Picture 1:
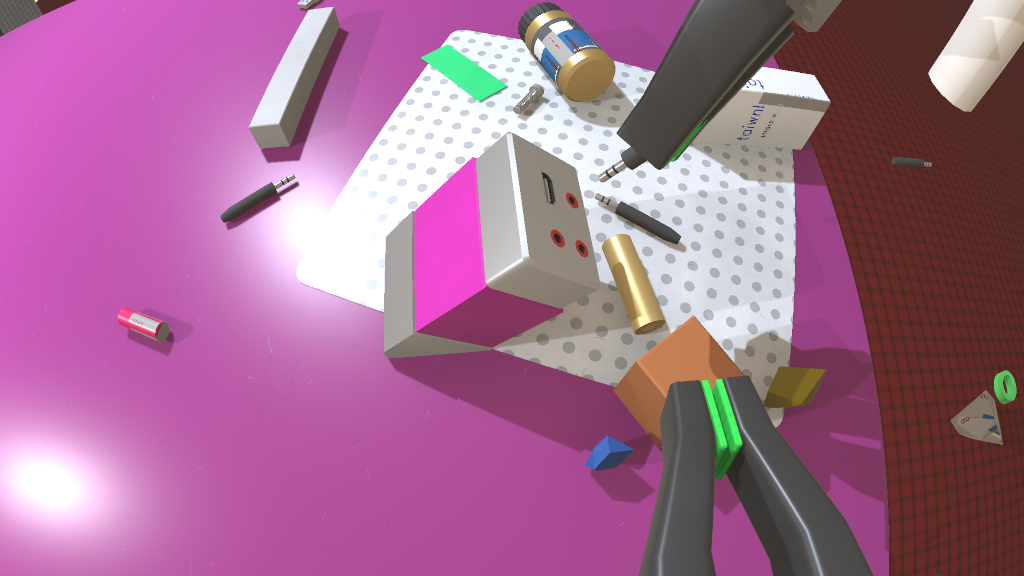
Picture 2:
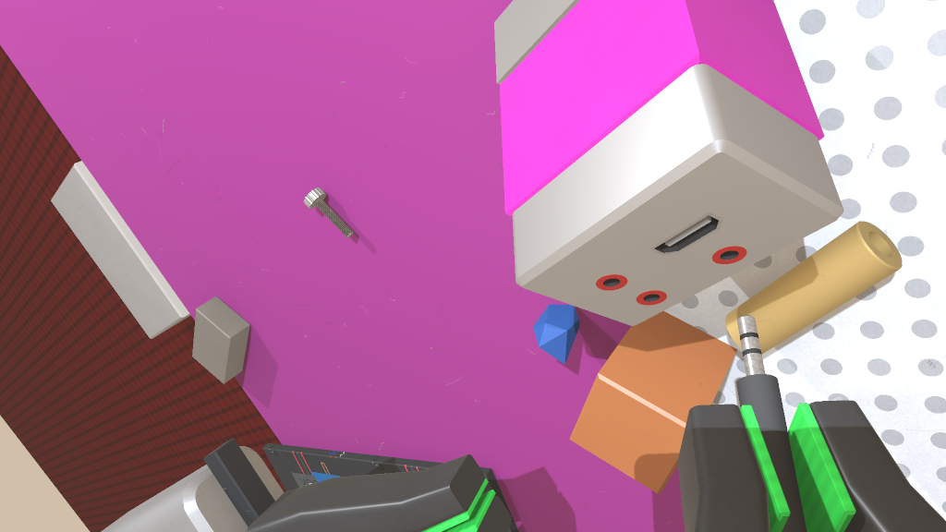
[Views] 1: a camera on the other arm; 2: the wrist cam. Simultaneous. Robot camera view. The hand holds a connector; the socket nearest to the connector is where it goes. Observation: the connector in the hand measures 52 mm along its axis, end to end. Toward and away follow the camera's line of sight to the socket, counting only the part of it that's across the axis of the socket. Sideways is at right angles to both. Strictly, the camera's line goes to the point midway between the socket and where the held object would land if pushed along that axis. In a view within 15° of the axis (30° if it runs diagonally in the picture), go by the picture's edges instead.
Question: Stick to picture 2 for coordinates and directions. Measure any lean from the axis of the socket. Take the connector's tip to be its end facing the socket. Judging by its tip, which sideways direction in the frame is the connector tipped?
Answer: Right

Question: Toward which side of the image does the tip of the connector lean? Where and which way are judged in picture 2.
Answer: Right
